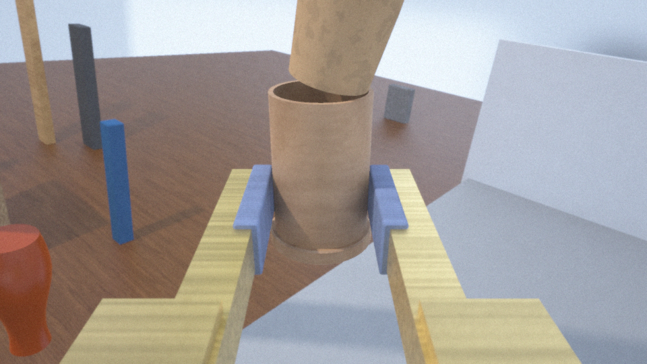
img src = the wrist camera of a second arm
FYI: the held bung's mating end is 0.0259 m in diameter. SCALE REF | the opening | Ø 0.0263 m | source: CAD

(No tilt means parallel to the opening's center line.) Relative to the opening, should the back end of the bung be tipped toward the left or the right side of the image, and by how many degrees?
Toward the left side, 14 degrees

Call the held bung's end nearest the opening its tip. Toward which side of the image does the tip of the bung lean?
Left

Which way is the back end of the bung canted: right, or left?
It's canted right.

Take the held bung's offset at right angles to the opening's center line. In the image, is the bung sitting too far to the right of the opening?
Yes

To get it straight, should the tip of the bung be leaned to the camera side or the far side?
Lean it 6° to the camera side.

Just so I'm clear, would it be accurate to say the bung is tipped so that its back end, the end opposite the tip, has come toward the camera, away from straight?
Yes

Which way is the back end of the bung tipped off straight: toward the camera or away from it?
The back end is tipped toward the camera.
